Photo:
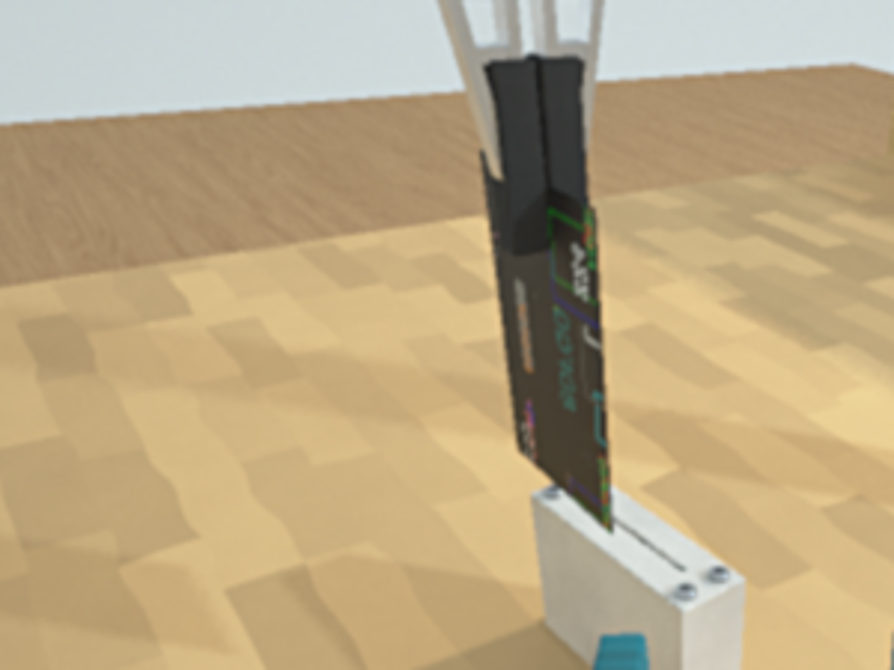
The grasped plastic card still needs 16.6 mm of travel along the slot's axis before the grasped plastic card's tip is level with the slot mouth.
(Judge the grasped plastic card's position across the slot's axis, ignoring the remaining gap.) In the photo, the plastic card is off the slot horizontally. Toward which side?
The left side
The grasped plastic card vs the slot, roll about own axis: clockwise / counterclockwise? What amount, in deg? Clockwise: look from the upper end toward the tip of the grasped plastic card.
Clockwise, 4 degrees
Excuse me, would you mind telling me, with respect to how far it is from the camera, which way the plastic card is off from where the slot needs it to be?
Too near the camera
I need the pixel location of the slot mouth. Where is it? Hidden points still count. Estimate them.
[627, 528]
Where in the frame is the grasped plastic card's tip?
[562, 490]
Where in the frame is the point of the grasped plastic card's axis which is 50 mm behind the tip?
[547, 325]
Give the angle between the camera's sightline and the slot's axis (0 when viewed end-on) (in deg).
55 degrees
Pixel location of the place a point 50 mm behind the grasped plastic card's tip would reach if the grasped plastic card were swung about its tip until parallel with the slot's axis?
[546, 325]
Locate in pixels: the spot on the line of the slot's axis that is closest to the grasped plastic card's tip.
[625, 482]
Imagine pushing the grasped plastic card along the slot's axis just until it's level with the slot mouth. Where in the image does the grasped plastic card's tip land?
[567, 536]
